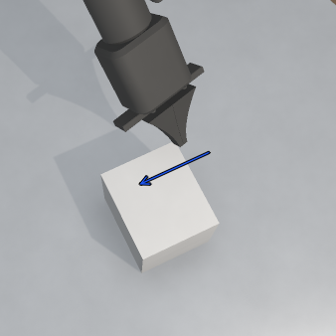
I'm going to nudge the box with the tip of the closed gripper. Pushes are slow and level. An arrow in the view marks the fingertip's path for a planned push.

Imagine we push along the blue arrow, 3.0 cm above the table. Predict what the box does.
It slides, and turns counterclockwise by about 45° (seen from above).
